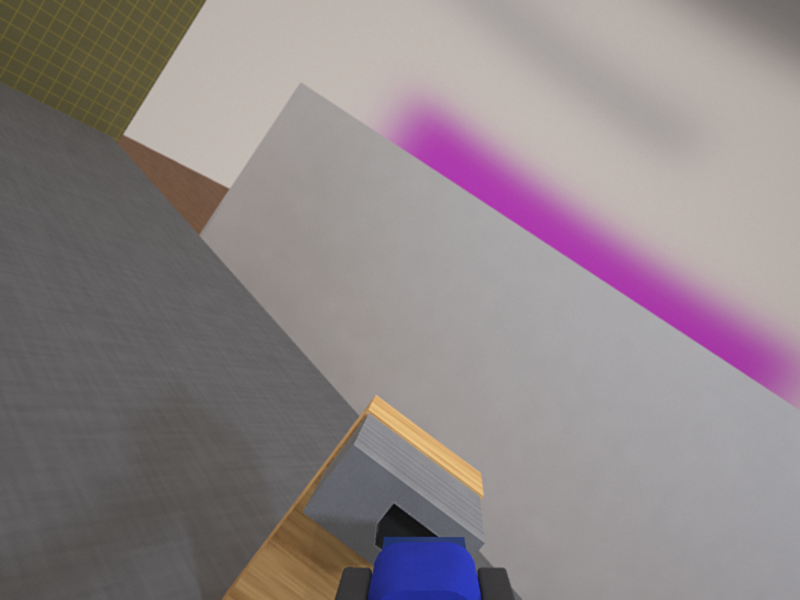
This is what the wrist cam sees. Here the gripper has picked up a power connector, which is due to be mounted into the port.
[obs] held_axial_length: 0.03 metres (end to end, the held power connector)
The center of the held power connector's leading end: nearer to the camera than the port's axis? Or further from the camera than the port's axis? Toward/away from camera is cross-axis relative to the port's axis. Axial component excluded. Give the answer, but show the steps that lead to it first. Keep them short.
Leading end at (424, 561), port at (409, 542)
Gap along the axis ≈ 17.1 mm
Pushed straight in, it lands at (427, 529)
Its miss has a component of 15.3 px nearer to the camera
Scale that way ≈ 2.97 px/mm
Offset = 15.3 / 2.97 = 5.2 mm
Answer: Nearer
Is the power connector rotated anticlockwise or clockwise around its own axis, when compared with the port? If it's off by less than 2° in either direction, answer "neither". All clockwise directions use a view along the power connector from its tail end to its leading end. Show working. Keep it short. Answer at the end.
Across its leading end, its midline runs from (384, 561) to (464, 562)
Matched to the port, that would run from (392, 537) to (456, 586)
So it's rolled about 38° anticlockwise
Answer: Anticlockwise
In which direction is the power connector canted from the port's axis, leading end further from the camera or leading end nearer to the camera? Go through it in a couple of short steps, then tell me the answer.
If it were straight, the power connector would be seen about 32° from end-on
It's seen about 26° from end-on
Its tail end leans 32 - 26 = 6° nearer to the camera, so its leading end points further from the camera
Answer: Further
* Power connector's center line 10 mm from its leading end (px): (424, 580)
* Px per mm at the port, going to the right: 3.1
